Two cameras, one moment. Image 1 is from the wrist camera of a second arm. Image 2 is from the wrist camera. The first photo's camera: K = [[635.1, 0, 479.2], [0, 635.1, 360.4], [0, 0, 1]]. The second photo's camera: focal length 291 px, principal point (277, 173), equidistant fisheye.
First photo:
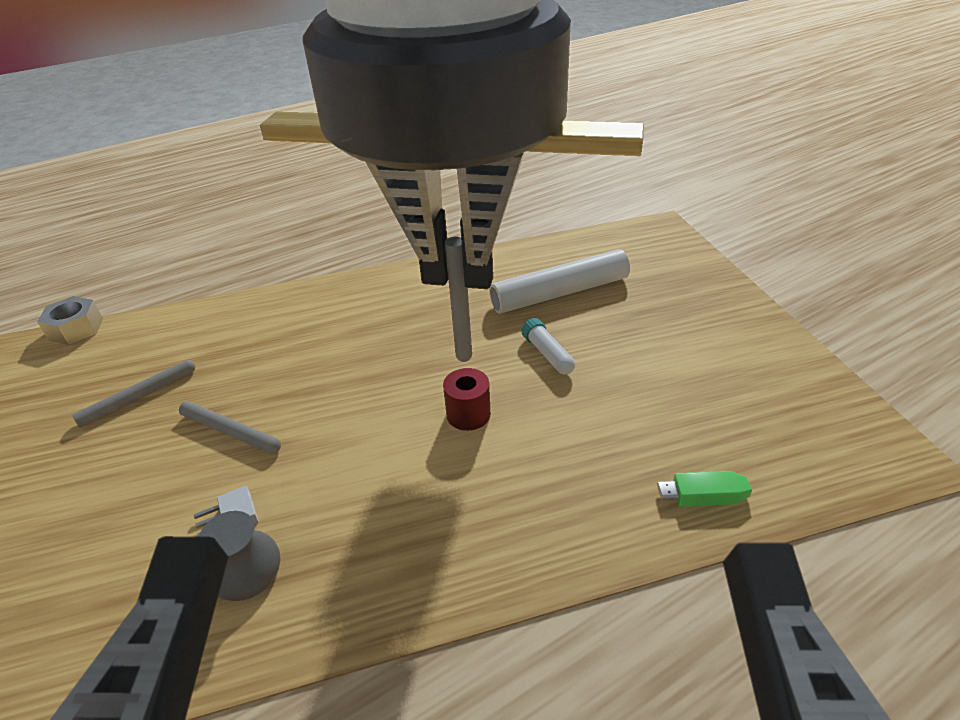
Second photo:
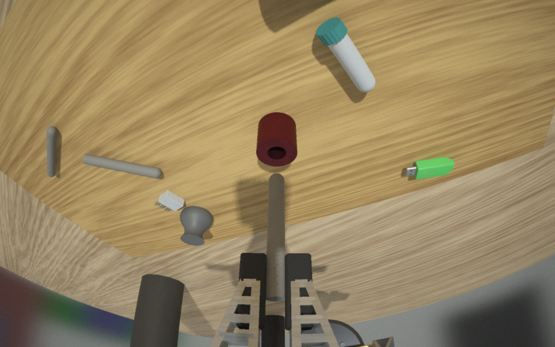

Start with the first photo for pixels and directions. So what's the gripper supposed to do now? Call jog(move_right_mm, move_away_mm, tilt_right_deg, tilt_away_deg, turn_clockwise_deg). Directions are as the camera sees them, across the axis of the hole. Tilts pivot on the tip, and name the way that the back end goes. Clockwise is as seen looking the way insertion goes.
jog(-0.1, 0.1, 0, 0, 0)
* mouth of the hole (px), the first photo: (466, 383)
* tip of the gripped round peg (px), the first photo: (464, 359)
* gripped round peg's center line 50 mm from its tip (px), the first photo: (456, 261)
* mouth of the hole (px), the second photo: (276, 153)
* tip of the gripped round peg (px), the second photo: (276, 174)
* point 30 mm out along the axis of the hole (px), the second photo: (276, 202)
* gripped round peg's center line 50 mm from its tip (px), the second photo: (275, 277)
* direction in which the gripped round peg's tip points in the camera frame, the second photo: [0.01, -0.78, 0.63]
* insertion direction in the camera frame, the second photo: [0.01, -0.78, 0.63]
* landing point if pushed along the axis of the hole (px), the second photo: (276, 153)
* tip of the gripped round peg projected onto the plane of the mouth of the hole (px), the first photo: (466, 383)
